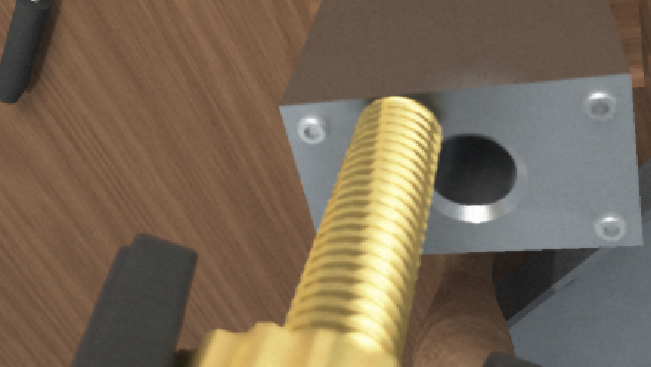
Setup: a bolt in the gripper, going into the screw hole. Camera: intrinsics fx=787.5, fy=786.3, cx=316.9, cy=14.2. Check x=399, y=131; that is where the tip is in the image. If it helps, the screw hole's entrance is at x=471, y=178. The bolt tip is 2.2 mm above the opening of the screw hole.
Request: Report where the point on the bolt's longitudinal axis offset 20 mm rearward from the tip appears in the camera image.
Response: x=380, y=201
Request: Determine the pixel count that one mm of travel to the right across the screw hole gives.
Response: 5.4
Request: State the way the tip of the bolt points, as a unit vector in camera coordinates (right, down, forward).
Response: [0.24, -0.44, 0.87]
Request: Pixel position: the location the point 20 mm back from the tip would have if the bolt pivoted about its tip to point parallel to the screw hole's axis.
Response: x=388, y=204
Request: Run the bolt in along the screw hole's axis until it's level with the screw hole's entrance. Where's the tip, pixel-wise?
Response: x=400, y=124
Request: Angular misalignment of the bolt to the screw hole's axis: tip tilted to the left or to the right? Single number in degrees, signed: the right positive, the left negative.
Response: 4
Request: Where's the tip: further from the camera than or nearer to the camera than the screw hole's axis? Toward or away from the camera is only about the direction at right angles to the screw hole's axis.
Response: Nearer
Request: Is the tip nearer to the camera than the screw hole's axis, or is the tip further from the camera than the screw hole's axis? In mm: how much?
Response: 10.7 mm nearer
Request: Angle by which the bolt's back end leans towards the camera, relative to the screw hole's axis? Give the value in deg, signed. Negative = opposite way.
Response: 1
